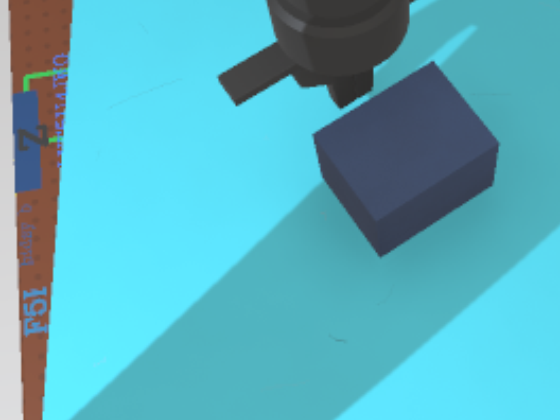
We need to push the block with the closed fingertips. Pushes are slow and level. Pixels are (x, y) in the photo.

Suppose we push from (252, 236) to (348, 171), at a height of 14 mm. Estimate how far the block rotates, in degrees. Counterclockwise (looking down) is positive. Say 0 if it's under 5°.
-14

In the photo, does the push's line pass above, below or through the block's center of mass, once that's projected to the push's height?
Above it

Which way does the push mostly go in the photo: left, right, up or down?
right
